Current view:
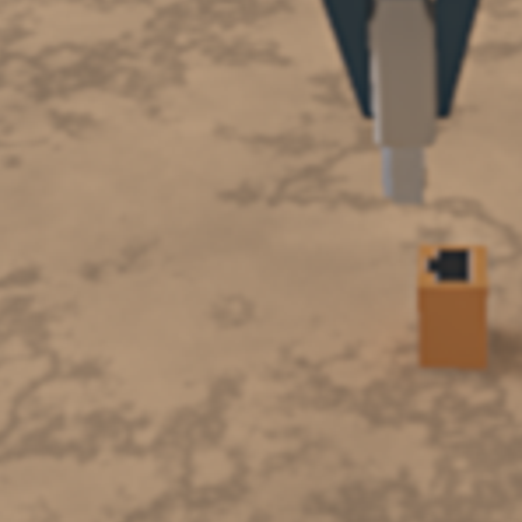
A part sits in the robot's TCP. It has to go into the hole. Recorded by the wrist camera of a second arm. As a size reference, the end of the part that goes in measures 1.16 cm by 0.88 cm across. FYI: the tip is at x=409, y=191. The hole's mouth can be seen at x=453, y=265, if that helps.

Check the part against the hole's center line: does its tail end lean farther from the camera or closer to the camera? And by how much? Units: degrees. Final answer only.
0°
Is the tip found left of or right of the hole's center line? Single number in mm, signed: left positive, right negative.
9
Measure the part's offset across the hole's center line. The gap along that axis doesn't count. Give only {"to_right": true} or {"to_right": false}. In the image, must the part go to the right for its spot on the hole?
{"to_right": true}
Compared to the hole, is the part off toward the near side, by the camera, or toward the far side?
Toward the far side, 10 mm.
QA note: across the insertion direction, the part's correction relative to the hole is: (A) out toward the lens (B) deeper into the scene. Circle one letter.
A
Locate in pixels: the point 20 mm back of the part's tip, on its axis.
x=406, y=109
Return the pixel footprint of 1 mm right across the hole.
4.6
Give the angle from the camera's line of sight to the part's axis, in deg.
57
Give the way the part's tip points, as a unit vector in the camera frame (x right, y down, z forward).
[-0.01, 0.78, 0.62]
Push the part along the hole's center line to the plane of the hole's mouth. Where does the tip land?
x=411, y=240
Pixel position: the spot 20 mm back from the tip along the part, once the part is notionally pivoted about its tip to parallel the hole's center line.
x=406, y=109
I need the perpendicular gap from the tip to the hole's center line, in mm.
13
